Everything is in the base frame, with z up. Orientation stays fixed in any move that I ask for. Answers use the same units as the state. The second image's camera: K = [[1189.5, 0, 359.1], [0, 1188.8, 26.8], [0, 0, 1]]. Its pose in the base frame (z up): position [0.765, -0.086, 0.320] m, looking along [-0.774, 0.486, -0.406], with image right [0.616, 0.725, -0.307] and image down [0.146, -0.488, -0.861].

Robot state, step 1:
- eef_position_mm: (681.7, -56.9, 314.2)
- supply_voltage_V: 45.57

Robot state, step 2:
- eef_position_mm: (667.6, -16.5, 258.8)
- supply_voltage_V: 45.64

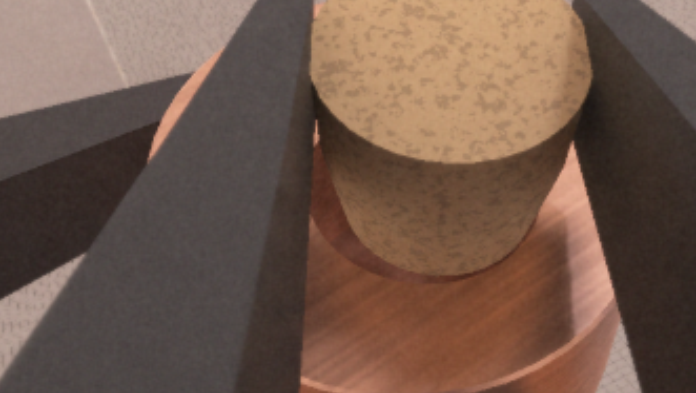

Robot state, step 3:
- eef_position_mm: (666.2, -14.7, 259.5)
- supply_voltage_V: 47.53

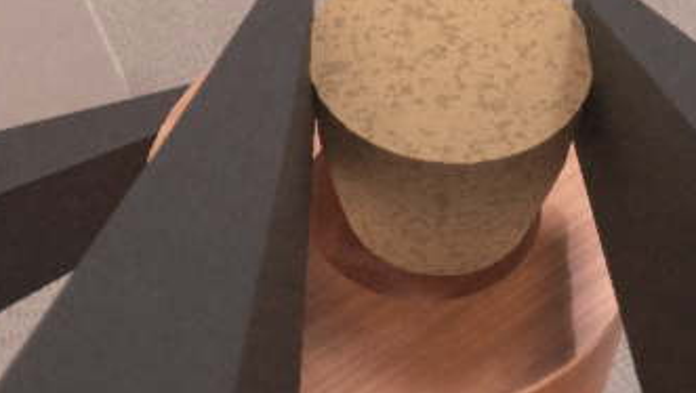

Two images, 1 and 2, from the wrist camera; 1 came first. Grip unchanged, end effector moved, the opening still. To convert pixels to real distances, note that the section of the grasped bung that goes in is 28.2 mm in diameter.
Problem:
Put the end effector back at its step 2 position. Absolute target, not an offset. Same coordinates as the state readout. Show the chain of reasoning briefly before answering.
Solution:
Now at (666.2, -14.7, 259.5)
Move by (1.4, -1.8, -0.7)
x: 666.2 + 1.4 = 667.6
y: -14.7 - 1.8 = -16.5
z: 259.5 - 0.7 = 258.8
=> (667.6, -16.5, 258.8)

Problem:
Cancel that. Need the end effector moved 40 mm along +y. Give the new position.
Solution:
(666.2, 25.3, 259.5)

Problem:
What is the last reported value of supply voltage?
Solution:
47.53 V

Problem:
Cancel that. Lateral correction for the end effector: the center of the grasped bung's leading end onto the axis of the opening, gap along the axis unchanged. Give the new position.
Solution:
(665.3, -16.5, 260.0)
